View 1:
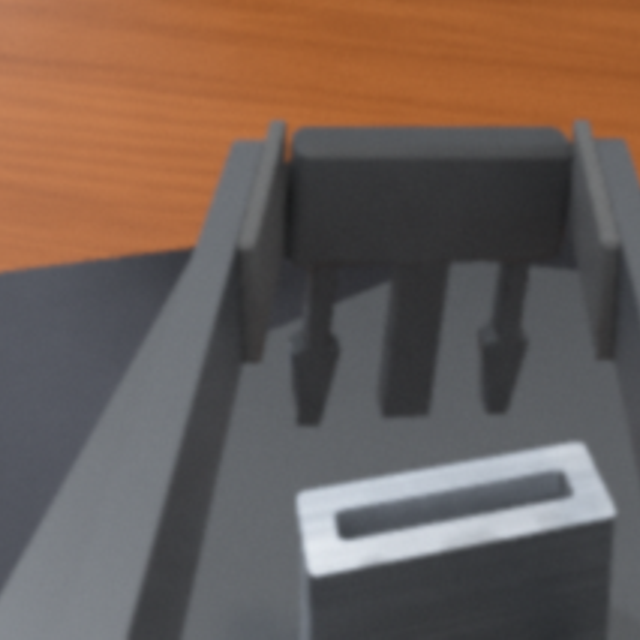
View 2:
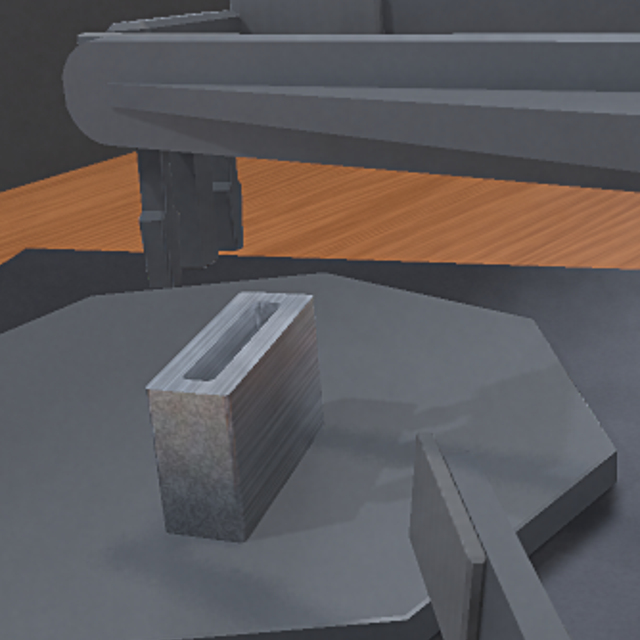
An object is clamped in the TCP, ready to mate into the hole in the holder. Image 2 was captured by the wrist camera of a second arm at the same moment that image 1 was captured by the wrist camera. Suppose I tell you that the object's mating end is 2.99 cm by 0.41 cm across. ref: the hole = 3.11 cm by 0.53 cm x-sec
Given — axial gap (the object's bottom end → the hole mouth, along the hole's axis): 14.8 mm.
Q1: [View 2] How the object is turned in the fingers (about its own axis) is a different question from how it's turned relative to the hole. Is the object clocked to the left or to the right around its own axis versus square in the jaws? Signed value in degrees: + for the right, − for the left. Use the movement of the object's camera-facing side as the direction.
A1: 13
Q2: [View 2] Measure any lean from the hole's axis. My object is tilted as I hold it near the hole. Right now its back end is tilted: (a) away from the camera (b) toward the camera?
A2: a
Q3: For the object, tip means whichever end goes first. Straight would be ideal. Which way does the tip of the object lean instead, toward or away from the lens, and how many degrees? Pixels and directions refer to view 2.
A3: Toward the lens, 7°
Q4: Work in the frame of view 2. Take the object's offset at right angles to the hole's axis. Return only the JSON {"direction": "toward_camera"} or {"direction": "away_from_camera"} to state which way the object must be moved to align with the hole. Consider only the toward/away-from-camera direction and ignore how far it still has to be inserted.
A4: {"direction": "away_from_camera"}
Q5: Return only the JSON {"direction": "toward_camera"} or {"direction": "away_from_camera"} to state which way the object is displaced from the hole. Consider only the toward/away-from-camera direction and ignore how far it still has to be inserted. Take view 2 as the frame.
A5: {"direction": "toward_camera"}
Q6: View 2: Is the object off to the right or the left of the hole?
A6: It's off to the left.
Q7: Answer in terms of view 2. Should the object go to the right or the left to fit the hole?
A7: It should go to the right.
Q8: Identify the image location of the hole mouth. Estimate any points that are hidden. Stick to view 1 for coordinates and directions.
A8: (455, 504)
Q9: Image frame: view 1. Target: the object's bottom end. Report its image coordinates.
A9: (402, 409)
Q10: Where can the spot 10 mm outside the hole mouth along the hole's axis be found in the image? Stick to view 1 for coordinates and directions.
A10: (456, 440)
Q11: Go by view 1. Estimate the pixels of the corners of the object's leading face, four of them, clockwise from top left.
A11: (292, 405), (499, 393), (508, 413), (296, 427)
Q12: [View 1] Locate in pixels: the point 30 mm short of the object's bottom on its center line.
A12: (430, 193)
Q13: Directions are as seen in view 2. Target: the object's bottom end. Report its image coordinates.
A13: (199, 265)
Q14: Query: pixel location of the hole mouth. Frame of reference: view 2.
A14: (235, 338)
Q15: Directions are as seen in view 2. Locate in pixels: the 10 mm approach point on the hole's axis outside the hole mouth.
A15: (228, 280)
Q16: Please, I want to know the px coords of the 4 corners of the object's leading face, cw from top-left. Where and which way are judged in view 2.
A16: (147, 287), (221, 246), (244, 246), (173, 287)
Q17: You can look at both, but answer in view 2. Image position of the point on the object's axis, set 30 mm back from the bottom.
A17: (181, 67)
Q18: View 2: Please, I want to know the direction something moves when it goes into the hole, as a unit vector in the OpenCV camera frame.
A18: [0.11, 0.95, 0.30]
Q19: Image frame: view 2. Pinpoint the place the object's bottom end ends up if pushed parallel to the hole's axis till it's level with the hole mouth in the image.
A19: (209, 354)
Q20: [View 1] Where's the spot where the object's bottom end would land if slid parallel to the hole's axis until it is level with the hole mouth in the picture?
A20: (402, 504)
